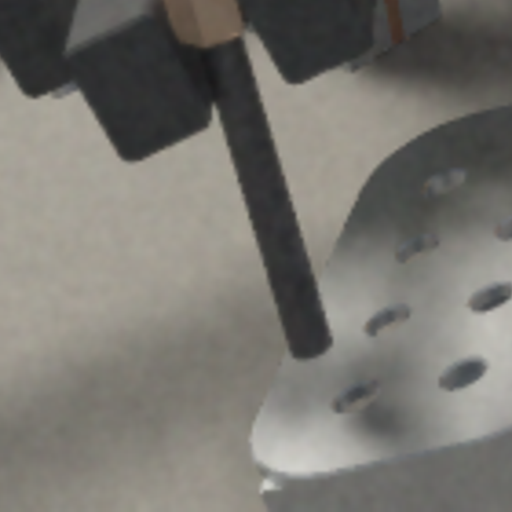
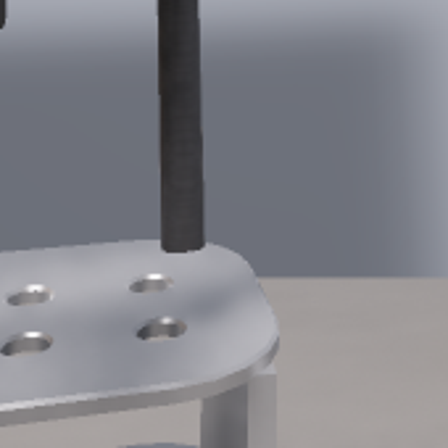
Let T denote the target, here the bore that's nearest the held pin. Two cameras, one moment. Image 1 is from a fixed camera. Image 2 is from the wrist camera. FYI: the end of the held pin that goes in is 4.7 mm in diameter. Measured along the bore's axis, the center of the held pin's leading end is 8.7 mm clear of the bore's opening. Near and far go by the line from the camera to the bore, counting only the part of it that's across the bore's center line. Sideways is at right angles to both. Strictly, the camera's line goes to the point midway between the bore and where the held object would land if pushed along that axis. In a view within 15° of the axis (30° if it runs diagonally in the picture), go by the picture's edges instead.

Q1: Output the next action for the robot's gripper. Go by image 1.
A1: Swing the held pin's rear end 7 degrees to the left and 3 degrees away from the viewer, pivoting on its tip. Move the held pin 2.0 mm to the right and 1.5 mm away from the viewer. Then guide it straight in.
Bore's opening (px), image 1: (355, 396)
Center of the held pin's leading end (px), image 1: (311, 346)
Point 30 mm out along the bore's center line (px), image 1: (251, 168)
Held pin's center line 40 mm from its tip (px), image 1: (214, 21)
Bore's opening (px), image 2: (159, 329)
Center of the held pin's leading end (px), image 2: (183, 247)
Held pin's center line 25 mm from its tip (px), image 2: (178, 12)
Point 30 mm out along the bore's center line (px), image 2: (162, 47)
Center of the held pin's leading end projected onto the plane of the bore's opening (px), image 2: (182, 330)
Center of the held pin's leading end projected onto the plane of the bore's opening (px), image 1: (341, 412)
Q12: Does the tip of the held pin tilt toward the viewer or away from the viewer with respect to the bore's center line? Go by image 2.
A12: Toward
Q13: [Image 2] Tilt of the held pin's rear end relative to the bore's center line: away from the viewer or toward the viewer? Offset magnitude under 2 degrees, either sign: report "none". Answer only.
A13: Away
